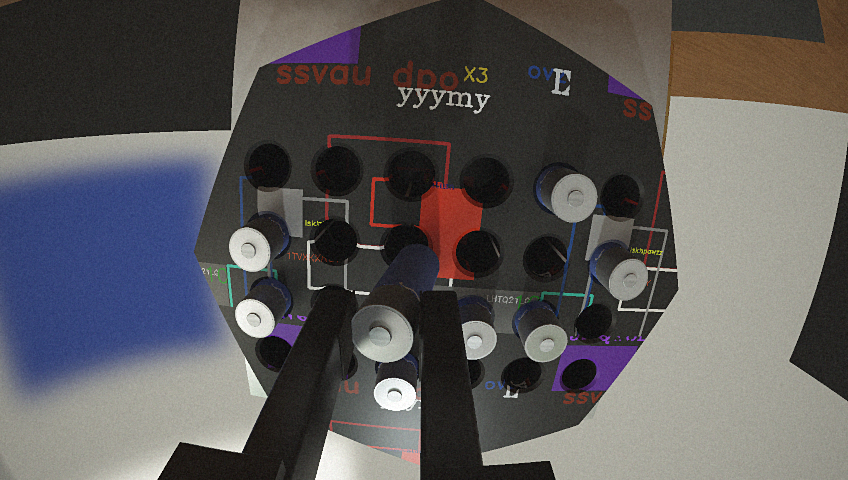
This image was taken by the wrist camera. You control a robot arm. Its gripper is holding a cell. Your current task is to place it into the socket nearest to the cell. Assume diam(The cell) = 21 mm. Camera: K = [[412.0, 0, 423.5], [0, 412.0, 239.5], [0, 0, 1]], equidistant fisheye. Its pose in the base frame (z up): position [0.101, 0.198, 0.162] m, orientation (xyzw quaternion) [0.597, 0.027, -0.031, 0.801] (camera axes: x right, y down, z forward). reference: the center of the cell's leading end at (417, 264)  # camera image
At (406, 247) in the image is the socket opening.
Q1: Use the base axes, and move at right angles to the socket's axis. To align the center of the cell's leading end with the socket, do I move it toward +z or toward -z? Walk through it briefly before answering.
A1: Move to the right ≈ -6.5 mm, along [1.00, 0.00, 0.06]
Move further from the camera ≈ -6.9 mm, along [-0.06, 0.00, 1.00]
z: -6.5 × 0.06 + -6.9 × 1.0 = -7.3 mm
So: -z

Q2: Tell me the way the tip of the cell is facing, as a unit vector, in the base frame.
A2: [0.14, -0.99, 0.02]

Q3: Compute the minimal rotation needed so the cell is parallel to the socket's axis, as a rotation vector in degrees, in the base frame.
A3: [1, 0, -8]

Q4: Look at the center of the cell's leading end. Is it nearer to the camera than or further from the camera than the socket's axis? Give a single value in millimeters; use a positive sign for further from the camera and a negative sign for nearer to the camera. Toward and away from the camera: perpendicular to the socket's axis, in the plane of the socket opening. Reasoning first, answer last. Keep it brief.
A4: Tip at (417, 264), socket at (406, 247)
Gap along the axis ≈ 3.0 mm
Pushed straight in, it lands at (417, 262)
Its miss has a component of 13.8 px further from the camera
Scale that way ≈ 2.0 px/mm
Offset = 13.8 / 2.0 = 6.9 mm
So: 6.9

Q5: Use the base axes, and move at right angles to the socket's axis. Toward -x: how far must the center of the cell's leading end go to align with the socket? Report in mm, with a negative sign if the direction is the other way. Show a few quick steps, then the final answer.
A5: Move to the right ≈ -6.5 mm, along [1.00, 0.00, 0.06]
Move further from the camera ≈ -6.9 mm, along [-0.06, 0.00, 1.00]
x: -6.5 × 1.0 + -6.9 × -0.06 = -6.1 mm
So: 6.1

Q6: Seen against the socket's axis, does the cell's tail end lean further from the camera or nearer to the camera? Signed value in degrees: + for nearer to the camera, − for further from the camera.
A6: 0

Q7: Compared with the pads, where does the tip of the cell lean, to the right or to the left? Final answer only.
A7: Right

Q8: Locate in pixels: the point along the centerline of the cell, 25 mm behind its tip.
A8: (407, 284)

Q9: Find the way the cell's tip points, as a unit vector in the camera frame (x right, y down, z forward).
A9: [0.15, -0.26, 0.95]

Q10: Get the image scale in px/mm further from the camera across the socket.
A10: 2.0

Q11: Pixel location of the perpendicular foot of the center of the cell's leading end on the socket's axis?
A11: (405, 249)

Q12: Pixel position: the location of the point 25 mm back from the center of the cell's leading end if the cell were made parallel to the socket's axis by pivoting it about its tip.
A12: (415, 285)

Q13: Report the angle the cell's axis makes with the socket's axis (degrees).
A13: 8
